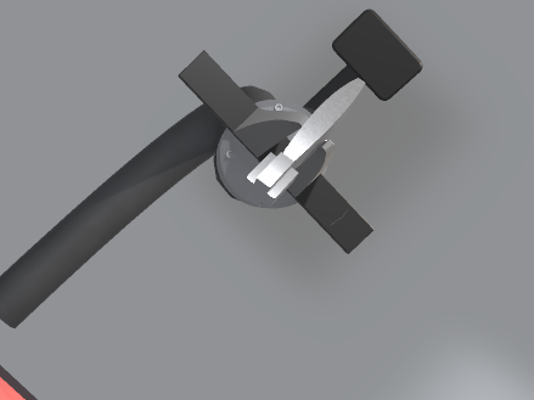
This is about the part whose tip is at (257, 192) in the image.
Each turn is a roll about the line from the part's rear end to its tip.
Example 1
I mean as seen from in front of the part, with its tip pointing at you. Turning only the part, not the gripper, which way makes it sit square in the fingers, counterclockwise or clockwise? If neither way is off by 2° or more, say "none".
clockwise

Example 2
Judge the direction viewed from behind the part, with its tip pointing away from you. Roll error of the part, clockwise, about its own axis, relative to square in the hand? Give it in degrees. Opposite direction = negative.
15

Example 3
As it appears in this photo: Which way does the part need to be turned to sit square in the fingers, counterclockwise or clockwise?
clockwise

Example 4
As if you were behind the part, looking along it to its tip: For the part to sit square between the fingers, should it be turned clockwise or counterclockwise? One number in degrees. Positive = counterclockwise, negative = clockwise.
15
